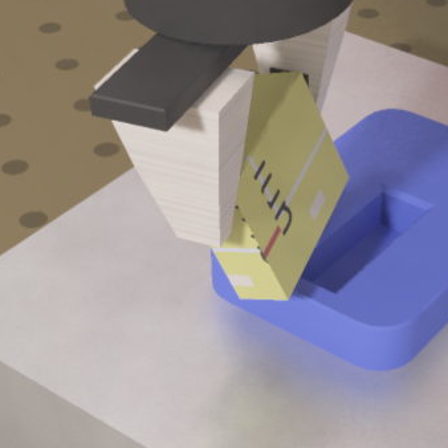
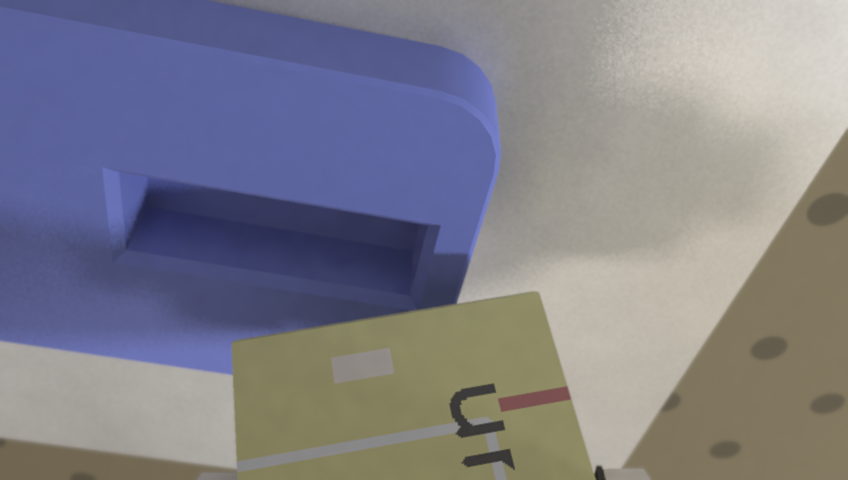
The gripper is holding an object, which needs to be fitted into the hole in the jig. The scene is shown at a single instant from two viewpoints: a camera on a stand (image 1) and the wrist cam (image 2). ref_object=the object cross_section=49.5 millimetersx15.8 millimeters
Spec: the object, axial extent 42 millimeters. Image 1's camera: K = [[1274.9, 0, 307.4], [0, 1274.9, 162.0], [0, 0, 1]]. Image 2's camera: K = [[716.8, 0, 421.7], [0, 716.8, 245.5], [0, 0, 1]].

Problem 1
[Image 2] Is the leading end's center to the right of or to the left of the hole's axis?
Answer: right

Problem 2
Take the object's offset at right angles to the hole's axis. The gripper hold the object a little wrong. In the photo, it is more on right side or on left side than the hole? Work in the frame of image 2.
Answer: Right side

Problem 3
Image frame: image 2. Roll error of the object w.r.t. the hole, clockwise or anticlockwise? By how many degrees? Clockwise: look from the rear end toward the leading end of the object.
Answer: anticlockwise, 13 degrees

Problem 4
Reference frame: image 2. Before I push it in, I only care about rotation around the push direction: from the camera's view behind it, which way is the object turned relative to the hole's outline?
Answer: Counterclockwise

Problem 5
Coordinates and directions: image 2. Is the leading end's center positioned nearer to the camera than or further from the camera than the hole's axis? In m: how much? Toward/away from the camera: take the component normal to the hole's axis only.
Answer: further, 0.007 m

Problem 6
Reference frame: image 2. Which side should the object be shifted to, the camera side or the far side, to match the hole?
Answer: The camera side, 7 mm.

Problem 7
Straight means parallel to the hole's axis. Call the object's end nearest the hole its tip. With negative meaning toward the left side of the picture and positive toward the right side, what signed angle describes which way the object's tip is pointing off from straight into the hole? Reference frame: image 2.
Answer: -15°

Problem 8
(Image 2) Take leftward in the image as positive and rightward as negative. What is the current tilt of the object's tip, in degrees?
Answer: 15°

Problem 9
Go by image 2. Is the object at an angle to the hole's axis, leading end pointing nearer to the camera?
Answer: yes

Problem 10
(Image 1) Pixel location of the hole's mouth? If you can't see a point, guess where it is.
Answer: (359, 235)

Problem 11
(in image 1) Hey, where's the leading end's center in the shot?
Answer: (297, 237)

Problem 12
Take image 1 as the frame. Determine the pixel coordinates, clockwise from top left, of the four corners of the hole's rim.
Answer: (288, 266), (382, 187), (427, 205), (334, 288)

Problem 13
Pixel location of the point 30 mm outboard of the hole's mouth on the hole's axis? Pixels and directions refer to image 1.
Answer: (363, 152)

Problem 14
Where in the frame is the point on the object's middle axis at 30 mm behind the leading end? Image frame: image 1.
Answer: (258, 160)

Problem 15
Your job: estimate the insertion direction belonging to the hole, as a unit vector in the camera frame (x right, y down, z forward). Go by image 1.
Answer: [-0.02, 0.83, 0.56]

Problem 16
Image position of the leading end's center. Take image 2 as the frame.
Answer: (389, 333)

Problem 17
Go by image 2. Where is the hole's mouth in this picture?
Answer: (271, 244)

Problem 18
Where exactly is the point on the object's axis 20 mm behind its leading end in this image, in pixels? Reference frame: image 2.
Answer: (409, 450)

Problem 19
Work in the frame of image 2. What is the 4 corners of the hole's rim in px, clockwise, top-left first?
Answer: (114, 178), (427, 231), (409, 302), (122, 256)

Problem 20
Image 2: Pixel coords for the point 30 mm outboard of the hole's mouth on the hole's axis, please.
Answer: (229, 385)

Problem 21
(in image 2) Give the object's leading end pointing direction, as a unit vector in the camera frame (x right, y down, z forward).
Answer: [-0.18, -0.84, 0.52]

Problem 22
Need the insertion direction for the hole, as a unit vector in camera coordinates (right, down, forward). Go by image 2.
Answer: [0.03, -0.64, 0.77]

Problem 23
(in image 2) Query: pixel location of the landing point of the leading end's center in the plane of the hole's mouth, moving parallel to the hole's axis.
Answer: (393, 296)

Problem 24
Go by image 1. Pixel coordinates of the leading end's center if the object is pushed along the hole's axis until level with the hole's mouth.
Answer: (296, 262)

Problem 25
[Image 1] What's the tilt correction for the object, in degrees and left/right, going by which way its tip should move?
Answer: 21° left
